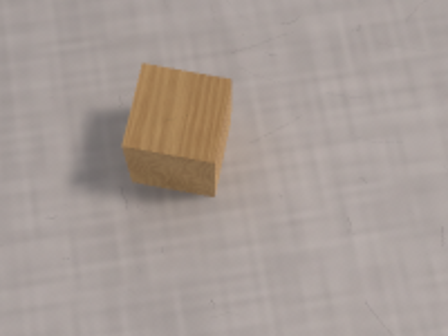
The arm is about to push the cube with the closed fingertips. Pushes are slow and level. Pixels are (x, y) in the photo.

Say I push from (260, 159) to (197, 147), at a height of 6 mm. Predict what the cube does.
It slides along with almost no turn.
